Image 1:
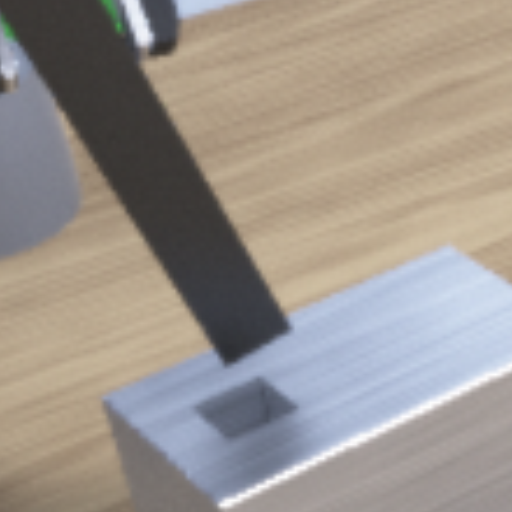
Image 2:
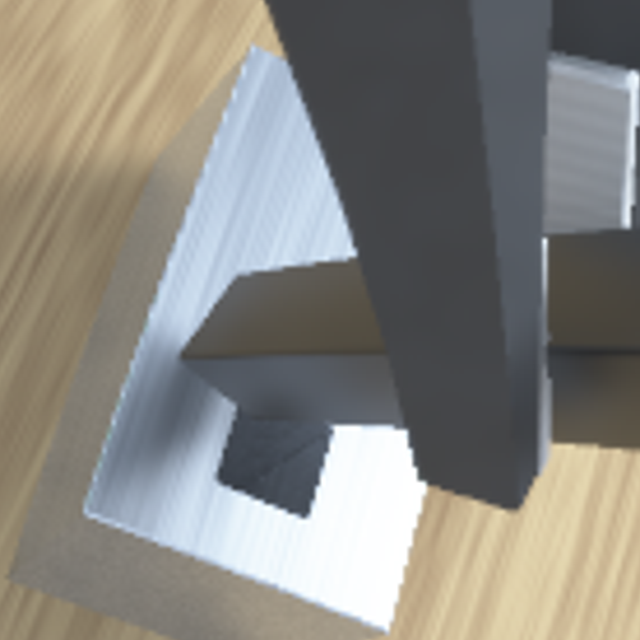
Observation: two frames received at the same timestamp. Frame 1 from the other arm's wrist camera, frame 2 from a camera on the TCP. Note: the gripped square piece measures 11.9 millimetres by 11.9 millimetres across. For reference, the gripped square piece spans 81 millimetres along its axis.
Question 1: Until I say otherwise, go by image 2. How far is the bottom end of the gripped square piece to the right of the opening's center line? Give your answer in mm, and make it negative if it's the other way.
-7.2

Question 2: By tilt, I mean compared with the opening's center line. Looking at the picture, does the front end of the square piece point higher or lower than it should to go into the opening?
higher

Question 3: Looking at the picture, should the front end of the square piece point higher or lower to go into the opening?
lower

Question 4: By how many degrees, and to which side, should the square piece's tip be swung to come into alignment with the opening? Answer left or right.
2 degrees, right

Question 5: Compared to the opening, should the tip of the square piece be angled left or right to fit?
Right.

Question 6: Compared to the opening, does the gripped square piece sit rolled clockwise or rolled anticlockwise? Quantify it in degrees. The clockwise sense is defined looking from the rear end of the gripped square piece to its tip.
12 degrees clockwise

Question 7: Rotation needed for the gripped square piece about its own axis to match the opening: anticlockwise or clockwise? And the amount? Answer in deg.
12 degrees anticlockwise

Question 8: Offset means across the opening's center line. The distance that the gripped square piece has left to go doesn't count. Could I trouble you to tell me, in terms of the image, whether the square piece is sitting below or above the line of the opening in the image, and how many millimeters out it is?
Above, 9.3 mm

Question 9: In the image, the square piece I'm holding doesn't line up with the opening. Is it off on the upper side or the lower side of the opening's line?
upper

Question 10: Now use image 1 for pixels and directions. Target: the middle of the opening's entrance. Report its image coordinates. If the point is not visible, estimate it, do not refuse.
(245, 408)

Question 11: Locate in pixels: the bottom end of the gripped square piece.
(247, 327)

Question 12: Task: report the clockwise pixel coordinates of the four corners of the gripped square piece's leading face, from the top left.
(200, 323), (267, 286), (294, 330), (226, 369)

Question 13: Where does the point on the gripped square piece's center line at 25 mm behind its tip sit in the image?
(178, 214)

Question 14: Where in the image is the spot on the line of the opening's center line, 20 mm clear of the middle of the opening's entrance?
(217, 295)

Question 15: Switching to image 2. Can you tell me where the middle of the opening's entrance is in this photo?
(275, 453)

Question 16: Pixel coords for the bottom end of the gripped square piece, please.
(246, 346)

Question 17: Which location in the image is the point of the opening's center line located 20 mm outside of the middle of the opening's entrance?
(355, 401)

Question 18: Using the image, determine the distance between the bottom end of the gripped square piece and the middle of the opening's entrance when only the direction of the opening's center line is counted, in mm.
7.2

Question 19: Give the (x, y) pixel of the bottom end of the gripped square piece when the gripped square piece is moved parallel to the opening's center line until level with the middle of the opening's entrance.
(221, 367)

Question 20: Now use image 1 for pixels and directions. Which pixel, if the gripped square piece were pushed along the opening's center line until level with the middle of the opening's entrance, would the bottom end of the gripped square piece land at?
(256, 365)

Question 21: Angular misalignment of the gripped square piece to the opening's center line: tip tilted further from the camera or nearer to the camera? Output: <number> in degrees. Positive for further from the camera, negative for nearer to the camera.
13

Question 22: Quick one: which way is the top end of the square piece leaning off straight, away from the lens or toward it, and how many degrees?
Toward the lens, 13°

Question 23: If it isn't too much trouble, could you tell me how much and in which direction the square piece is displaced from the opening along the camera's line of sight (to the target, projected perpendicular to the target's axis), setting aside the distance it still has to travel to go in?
11.4 mm away from the camera

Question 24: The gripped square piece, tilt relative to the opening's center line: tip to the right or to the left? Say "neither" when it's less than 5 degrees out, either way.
right

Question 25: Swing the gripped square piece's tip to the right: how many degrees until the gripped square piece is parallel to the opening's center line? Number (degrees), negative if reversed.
-13
